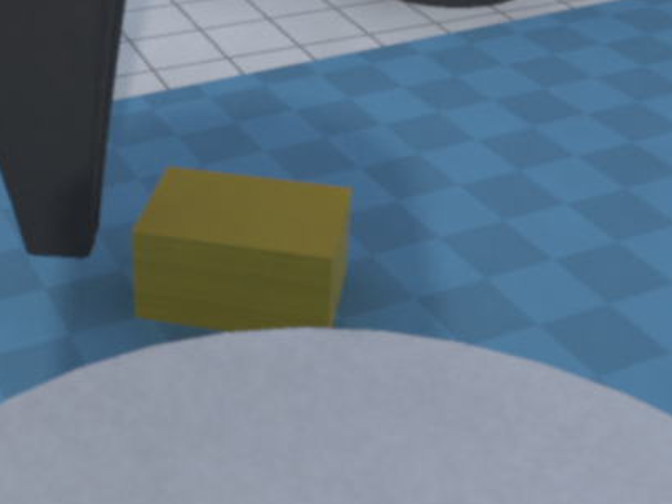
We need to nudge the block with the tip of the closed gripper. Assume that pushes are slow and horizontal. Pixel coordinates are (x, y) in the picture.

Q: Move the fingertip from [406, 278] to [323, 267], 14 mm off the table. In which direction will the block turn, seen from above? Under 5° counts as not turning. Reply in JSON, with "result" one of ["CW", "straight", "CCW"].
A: {"result": "straight"}
